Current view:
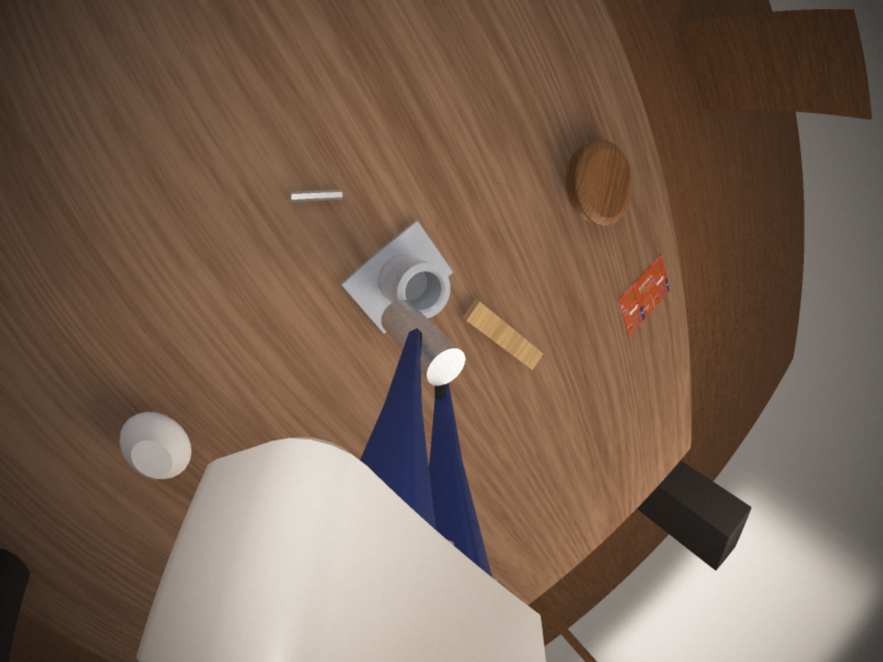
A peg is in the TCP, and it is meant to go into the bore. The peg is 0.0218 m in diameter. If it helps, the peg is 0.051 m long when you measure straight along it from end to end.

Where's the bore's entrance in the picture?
(424, 291)
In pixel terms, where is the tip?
(398, 316)
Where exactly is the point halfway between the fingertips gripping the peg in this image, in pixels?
(428, 352)
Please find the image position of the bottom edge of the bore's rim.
(424, 310)
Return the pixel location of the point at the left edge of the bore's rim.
(406, 293)
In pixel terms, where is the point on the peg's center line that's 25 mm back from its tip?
(419, 339)
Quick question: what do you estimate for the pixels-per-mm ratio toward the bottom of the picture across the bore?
1.6
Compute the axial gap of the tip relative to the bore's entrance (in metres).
0.0045
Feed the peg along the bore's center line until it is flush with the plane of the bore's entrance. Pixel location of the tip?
(395, 314)
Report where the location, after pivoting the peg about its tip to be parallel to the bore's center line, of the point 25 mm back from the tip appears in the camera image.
(414, 329)
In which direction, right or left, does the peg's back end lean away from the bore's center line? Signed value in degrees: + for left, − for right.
-7
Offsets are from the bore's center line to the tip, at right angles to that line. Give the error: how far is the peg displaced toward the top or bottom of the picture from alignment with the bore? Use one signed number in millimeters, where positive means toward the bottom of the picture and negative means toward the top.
+11.6 mm
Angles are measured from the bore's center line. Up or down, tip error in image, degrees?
Up 14°
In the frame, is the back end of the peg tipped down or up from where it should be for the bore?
down
